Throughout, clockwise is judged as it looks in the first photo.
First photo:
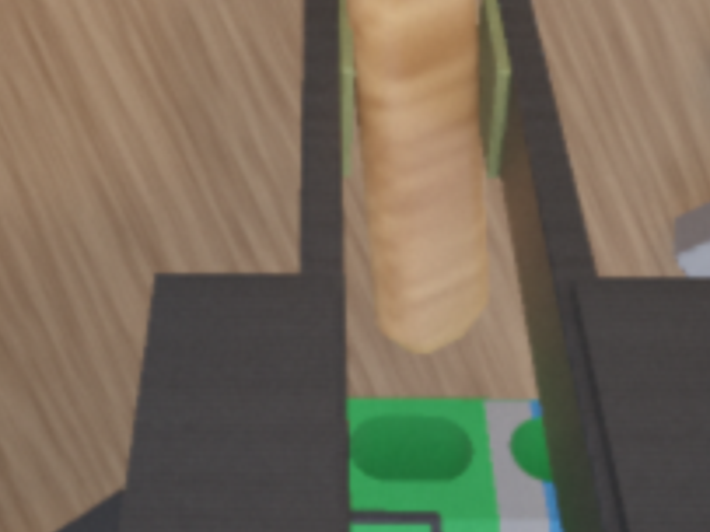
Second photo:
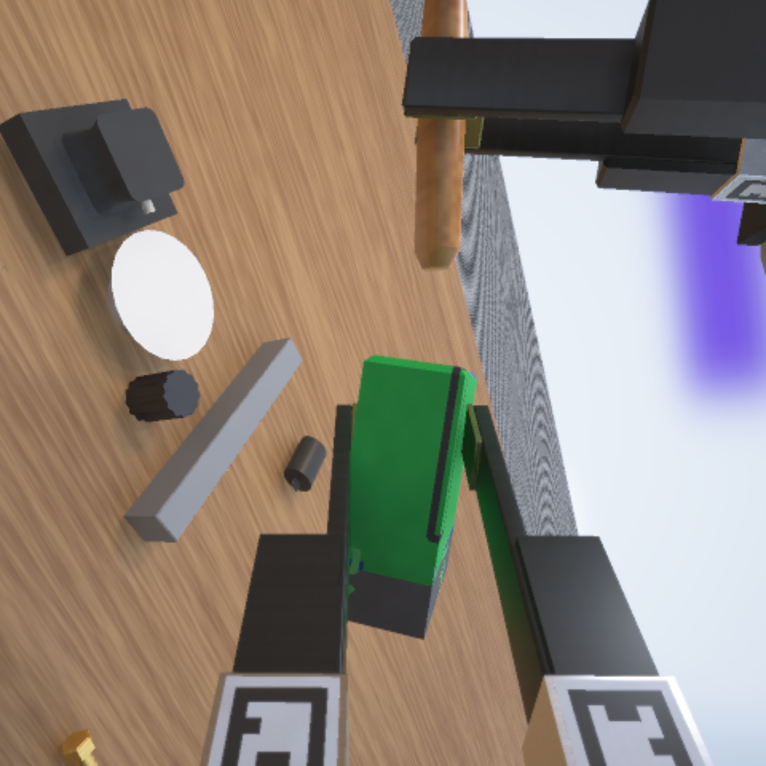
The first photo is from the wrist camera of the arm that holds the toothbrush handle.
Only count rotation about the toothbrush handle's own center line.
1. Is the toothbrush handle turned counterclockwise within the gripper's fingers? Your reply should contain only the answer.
yes
